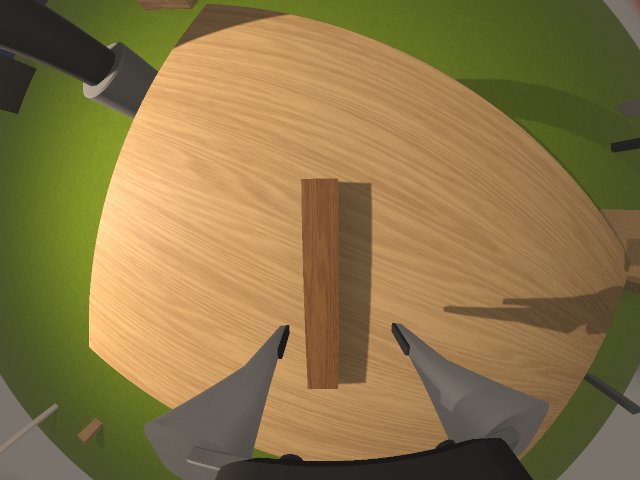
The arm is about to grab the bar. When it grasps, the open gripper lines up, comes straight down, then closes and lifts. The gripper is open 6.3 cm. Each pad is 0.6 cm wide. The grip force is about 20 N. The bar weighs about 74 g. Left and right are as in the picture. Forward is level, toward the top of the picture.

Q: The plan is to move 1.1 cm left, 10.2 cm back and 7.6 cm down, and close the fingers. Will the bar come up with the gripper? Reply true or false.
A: true

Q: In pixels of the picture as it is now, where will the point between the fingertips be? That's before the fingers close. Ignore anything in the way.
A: (322, 383)

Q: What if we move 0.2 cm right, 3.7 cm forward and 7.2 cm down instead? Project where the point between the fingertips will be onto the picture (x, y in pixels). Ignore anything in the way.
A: (339, 252)

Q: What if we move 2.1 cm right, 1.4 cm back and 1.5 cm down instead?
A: (368, 337)

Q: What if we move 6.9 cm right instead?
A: (444, 322)

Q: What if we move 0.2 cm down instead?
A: (340, 327)
